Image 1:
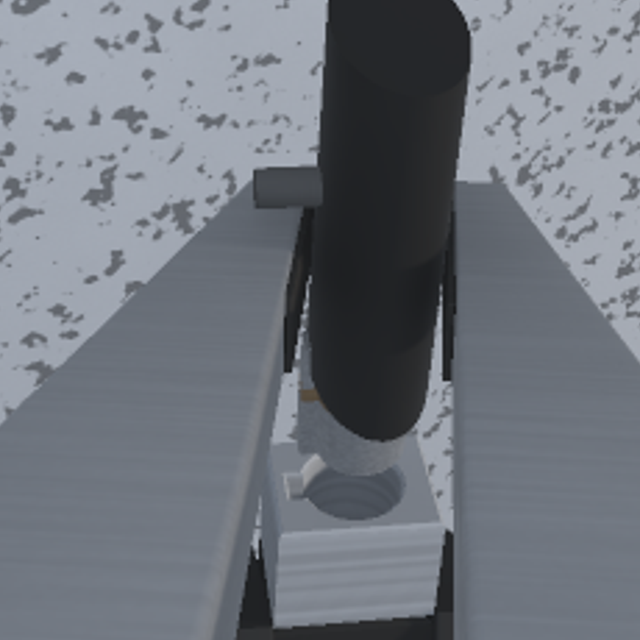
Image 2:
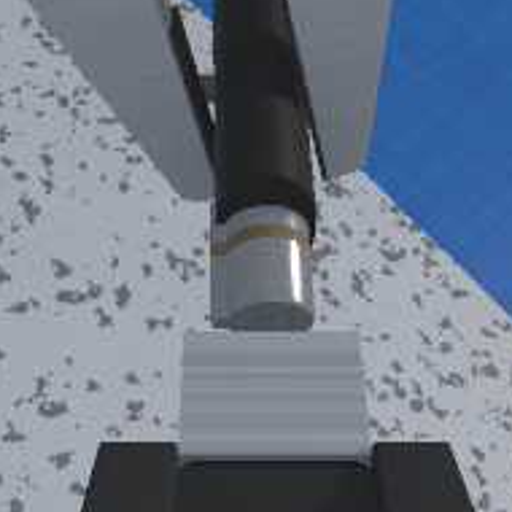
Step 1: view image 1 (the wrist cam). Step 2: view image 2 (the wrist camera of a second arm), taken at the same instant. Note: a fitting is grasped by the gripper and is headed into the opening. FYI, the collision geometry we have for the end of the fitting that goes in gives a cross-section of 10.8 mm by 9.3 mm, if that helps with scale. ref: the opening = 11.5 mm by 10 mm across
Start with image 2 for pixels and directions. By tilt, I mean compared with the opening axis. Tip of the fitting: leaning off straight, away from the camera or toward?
Away
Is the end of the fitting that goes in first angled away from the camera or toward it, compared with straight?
away
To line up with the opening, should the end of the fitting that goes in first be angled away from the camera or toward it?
toward
